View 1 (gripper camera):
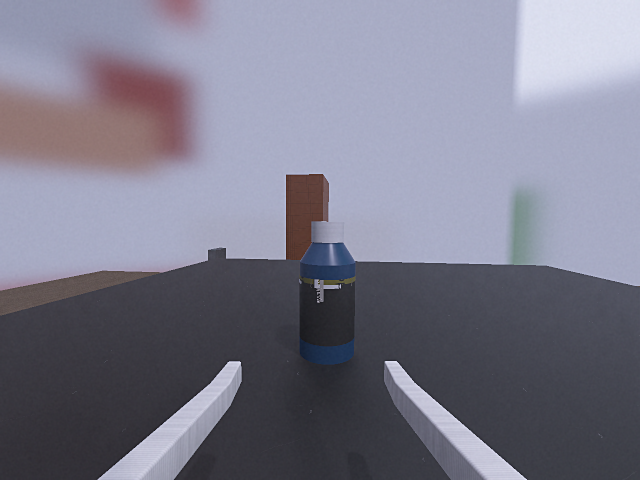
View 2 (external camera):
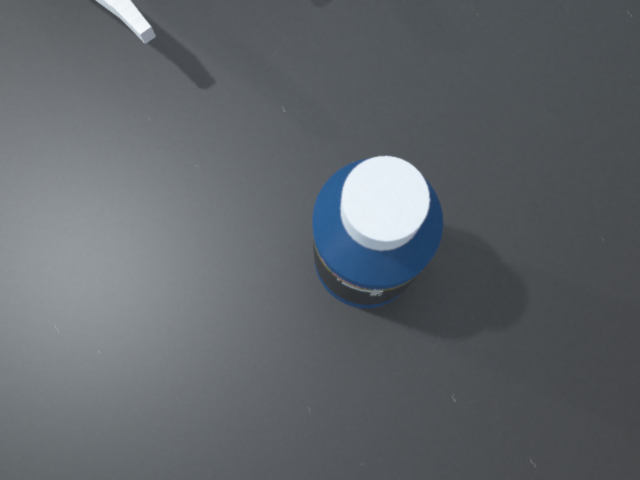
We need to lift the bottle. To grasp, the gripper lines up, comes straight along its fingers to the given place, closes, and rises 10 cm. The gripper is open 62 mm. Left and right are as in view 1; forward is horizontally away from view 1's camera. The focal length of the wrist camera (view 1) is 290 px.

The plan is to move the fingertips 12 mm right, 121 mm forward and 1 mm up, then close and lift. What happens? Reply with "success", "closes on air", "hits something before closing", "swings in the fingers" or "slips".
success

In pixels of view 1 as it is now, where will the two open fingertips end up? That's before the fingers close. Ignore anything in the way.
(294, 296) and (367, 296)

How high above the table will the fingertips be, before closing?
50 mm
